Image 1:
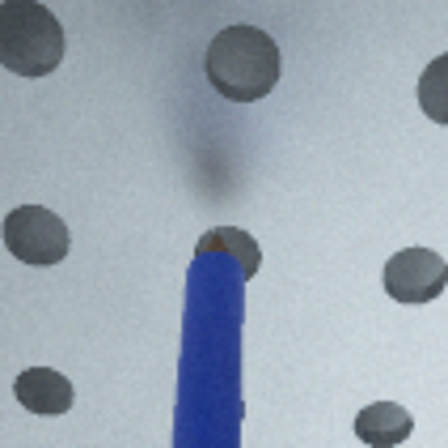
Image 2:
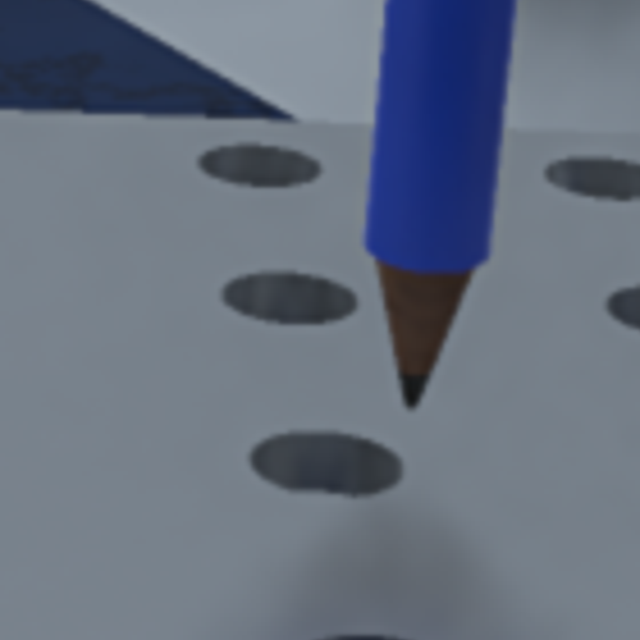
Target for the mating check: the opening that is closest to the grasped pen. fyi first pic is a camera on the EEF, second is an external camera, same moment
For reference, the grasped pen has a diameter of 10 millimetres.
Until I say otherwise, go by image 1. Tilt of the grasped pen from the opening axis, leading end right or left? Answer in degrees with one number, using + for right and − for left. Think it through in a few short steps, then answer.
Leading end at (217, 235)
50 mm back along its center line: (208, 410)
If it were straight, that would be at (198, 410)
The difference has a component of 9.9 px right
At about 6.81 px/mm, that's 9.9 / 6.81 = 1.5 mm
Its back end leans asin(1.5 / 50) = 2° that way, so its leading end points left
Final answer: -2

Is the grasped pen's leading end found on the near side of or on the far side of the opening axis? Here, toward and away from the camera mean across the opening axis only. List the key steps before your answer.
Image 1: leading end at (217, 235), opening at (227, 256)
Image 2: leading end at (410, 406), opening at (326, 463)
Let g be the gap along the axis, d the offset away from image 1's camera, and s the offset to the right in image 1
s ≈ -2.2 mm
In image 1 it looks -3.5 mm out along the axis: 0.51 g + 0.86 d + 0.01 s = -3.5
In image 2 it looks 5.1 mm out along the axis: 0.91 g - 0.04 d - 0.42 s = 5.1
Solving: g = 4.3 mm, d = -6.6 mm
Final answer: Near side

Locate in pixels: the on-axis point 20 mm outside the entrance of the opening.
(221, 318)

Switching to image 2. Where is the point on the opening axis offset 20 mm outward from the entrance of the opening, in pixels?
(345, 231)

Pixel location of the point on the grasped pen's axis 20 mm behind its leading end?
(433, 176)

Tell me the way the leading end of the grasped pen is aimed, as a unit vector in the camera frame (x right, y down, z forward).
[-0.05, 0.93, 0.36]

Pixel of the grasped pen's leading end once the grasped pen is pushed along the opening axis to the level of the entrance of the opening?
(406, 455)

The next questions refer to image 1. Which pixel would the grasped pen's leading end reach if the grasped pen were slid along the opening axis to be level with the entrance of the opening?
(219, 222)
